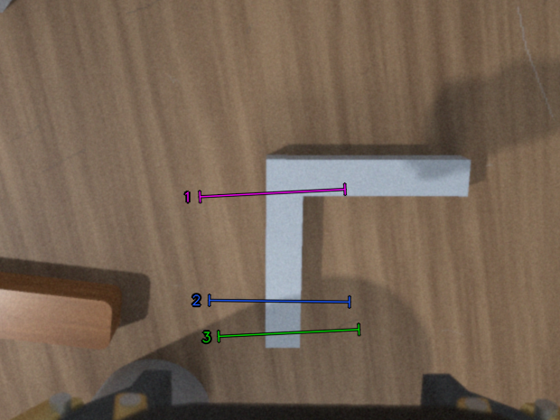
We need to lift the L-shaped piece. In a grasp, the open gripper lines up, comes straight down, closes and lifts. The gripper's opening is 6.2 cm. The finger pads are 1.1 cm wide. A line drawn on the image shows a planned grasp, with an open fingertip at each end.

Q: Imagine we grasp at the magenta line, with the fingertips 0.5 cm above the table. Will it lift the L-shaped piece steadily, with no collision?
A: No.
